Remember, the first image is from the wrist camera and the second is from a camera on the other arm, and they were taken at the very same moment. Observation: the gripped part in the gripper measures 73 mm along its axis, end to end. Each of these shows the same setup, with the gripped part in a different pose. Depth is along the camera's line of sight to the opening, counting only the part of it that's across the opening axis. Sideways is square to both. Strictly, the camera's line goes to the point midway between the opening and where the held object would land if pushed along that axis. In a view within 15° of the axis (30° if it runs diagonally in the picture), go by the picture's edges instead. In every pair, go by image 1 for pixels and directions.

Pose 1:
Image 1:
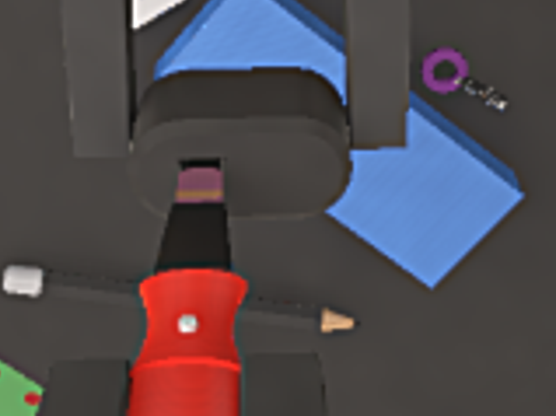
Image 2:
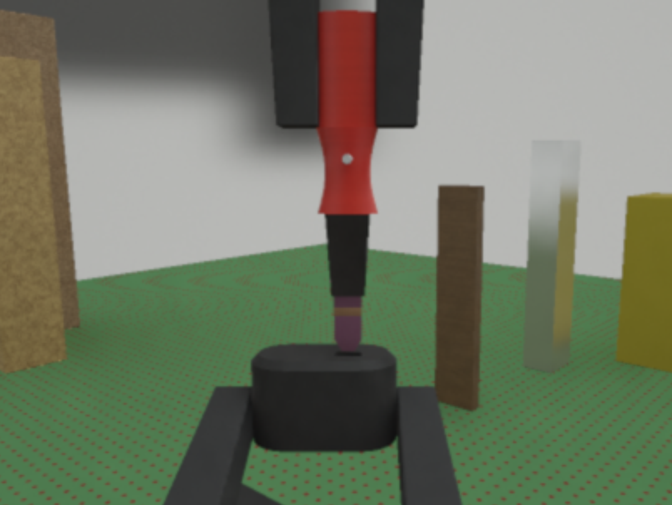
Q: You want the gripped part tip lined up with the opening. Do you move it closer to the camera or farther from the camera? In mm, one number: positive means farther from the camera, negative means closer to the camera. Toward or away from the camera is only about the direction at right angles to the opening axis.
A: 0.0
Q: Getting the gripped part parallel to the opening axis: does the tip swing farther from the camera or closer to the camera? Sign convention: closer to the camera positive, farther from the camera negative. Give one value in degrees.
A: 0.0
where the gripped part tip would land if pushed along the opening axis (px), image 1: (202, 169)
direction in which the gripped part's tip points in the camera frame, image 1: [-0.03, -0.43, 0.90]
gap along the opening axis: 0.8 mm

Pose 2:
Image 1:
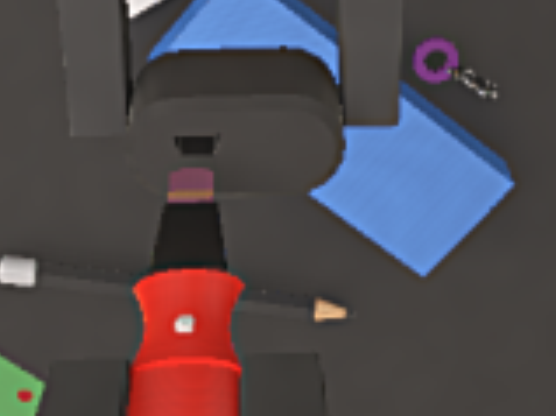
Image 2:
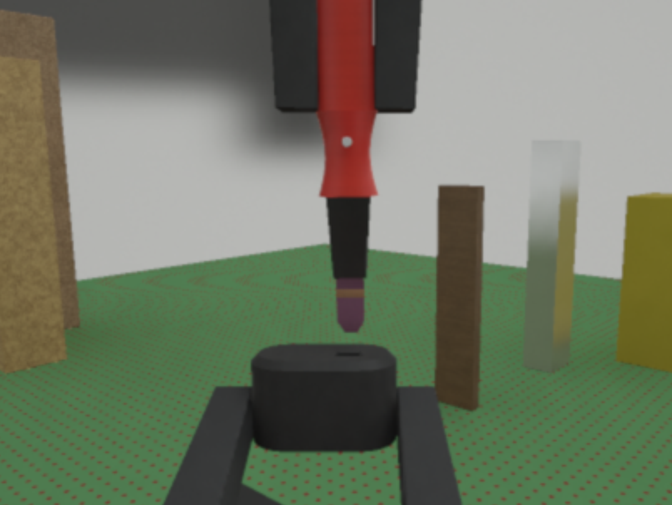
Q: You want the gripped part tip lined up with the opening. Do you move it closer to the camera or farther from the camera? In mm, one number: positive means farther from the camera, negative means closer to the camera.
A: -2.0
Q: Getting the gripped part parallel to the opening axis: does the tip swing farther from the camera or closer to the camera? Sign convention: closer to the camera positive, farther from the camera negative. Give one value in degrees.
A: 0.1
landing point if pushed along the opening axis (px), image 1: (193, 158)
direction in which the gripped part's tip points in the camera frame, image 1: [-0.05, -0.43, 0.90]
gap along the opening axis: 4.5 mm

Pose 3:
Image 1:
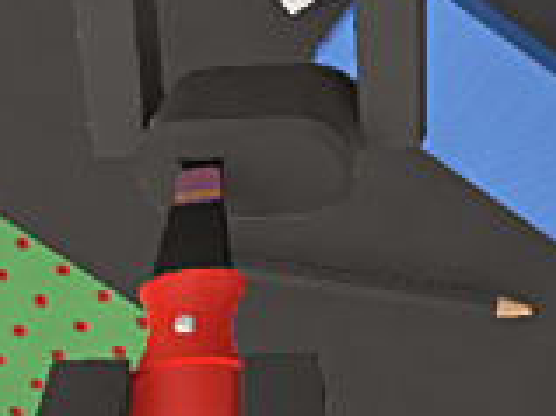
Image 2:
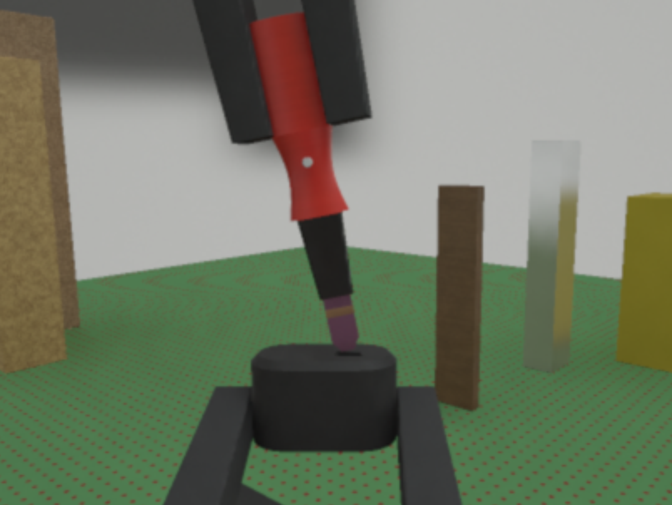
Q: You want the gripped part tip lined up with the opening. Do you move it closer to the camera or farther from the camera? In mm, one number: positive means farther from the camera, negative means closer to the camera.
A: 0.2
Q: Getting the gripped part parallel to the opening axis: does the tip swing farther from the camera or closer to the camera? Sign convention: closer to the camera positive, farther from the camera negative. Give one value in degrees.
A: 6.1
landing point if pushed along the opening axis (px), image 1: (203, 168)
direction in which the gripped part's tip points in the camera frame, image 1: [-0.03, -0.43, 0.90]
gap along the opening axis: 0.9 mm
